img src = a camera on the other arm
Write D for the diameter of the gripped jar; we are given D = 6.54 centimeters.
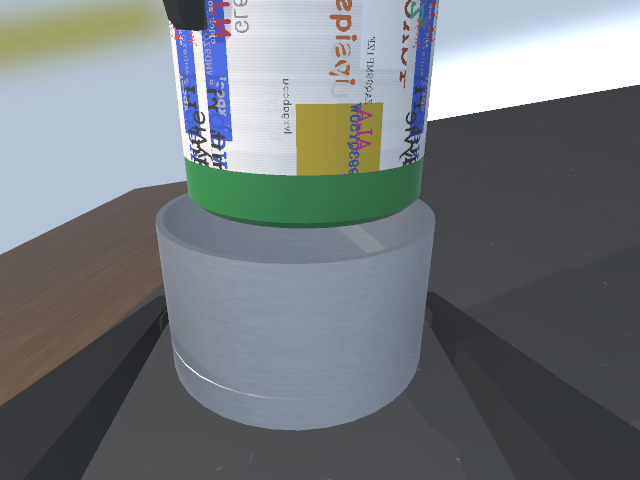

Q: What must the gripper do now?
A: It's lined up and straight, so push it straight in.
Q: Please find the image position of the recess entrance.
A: (297, 207)
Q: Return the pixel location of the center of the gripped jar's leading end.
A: (305, 191)
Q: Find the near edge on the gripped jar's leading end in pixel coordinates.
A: (306, 228)
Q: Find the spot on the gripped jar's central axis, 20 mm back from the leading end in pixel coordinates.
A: (304, 121)
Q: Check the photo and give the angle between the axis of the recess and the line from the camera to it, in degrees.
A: 72
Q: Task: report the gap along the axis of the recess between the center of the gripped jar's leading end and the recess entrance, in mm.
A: 3.9
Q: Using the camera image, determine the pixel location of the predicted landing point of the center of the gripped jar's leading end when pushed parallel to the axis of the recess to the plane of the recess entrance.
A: (305, 204)
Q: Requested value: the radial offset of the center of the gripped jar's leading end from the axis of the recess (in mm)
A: 3.6
